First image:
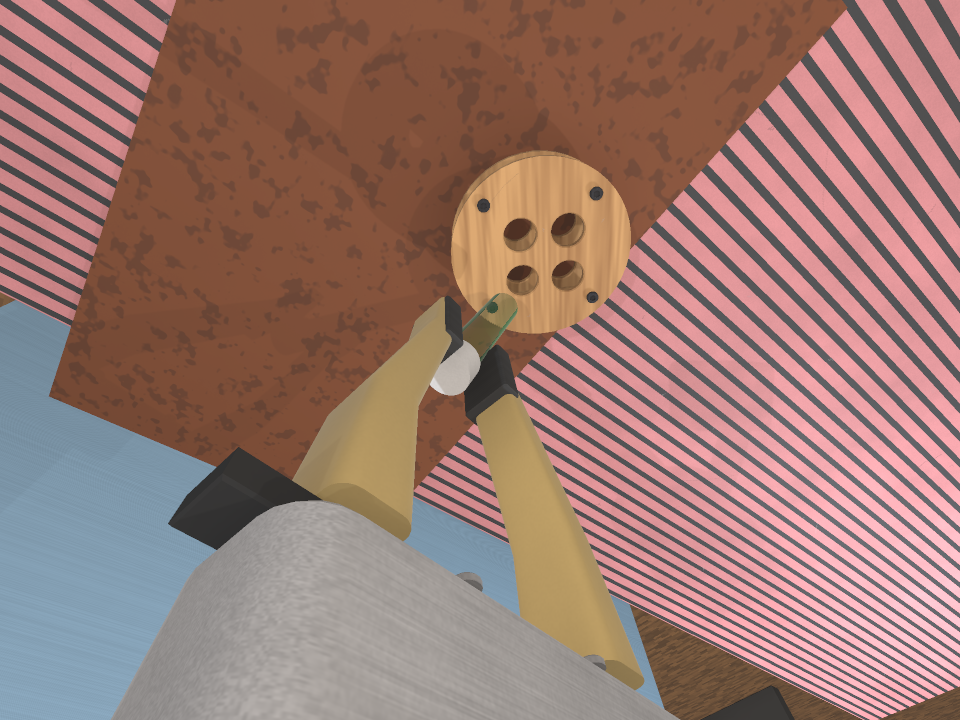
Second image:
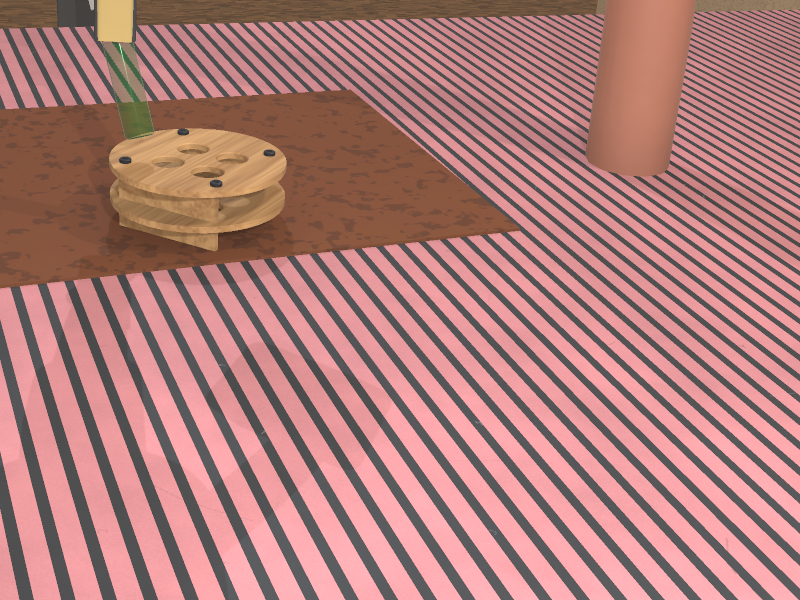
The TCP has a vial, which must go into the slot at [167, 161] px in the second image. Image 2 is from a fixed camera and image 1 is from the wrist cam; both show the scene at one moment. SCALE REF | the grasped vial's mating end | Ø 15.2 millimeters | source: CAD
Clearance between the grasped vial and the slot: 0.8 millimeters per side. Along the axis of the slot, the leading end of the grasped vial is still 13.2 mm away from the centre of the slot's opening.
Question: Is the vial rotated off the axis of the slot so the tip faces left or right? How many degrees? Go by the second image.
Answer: 13° right
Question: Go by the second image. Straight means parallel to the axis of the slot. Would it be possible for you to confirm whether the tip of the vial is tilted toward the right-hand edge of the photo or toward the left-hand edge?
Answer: It is tilted toward the right-hand edge.
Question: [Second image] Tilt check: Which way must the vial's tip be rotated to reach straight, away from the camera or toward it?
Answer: The tip must be rotated 17° away from the camera.
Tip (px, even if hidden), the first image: (503, 306)
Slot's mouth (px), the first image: (522, 280)
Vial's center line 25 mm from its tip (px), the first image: (489, 323)
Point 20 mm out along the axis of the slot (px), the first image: (527, 295)
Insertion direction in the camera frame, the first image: [-0.03, -0.51, 0.86]
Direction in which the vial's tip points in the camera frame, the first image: [0.32, -0.42, 0.85]
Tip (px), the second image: (140, 136)
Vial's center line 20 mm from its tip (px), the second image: (131, 98)
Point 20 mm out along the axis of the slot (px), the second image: (167, 124)
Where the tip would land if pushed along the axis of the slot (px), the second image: (140, 161)
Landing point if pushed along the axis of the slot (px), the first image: (501, 296)
